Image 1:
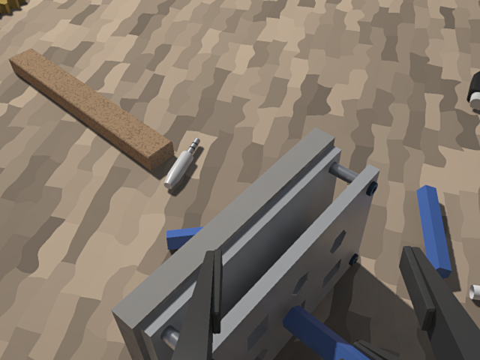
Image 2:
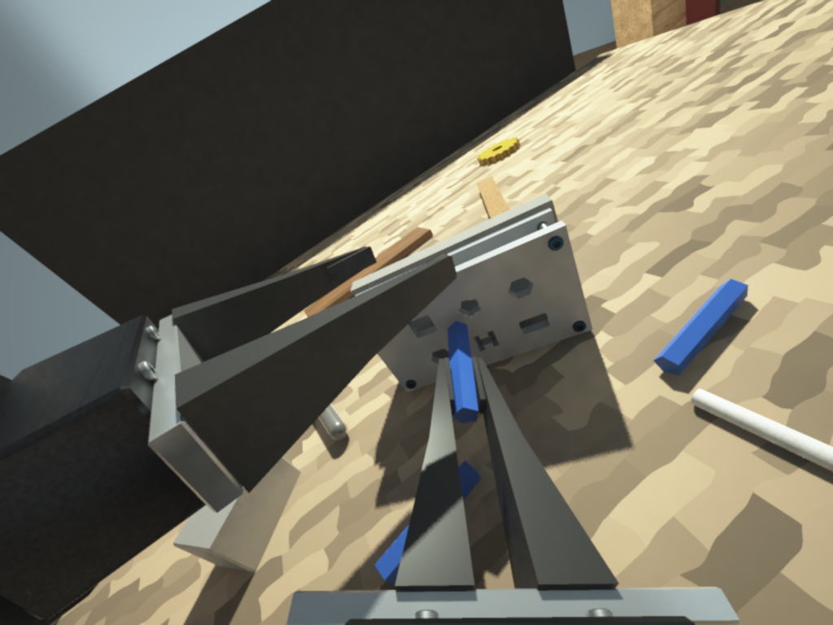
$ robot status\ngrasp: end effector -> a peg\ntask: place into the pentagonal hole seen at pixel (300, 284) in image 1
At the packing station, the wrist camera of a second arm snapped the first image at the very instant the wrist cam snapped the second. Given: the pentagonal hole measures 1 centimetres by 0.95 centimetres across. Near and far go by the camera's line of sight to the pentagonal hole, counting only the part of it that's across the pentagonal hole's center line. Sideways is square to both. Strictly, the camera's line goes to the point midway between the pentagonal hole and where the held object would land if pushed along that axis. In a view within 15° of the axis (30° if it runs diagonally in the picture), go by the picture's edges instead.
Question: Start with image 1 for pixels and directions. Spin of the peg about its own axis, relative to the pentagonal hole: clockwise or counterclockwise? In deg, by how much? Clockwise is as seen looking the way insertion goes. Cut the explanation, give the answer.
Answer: 26° clockwise

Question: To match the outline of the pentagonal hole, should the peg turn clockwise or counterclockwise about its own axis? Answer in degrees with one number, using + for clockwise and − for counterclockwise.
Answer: -26

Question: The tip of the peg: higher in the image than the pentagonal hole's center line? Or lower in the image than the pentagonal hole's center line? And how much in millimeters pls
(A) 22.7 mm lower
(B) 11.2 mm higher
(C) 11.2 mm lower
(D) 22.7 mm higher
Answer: C

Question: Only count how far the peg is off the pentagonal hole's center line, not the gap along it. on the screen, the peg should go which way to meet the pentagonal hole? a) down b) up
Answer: b

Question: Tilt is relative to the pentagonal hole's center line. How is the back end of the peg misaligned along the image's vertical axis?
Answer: Tilted down

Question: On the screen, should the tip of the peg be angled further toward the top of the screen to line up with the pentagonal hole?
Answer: No

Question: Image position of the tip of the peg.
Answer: [290, 315]

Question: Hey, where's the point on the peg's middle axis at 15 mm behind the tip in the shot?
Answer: [324, 342]

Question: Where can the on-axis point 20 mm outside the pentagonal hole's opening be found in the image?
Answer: [348, 317]

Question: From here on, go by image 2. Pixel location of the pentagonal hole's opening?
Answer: [469, 308]

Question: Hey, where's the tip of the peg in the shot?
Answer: [458, 328]

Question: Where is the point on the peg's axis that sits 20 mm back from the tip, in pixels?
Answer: [460, 358]

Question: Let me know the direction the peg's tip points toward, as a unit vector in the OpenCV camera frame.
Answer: [0.05, -0.60, 0.80]

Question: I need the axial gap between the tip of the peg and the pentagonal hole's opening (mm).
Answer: 2.3

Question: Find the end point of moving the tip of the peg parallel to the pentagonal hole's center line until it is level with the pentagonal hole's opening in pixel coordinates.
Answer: [457, 325]

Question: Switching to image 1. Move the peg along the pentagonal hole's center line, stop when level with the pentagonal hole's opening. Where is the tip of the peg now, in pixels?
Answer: [284, 311]
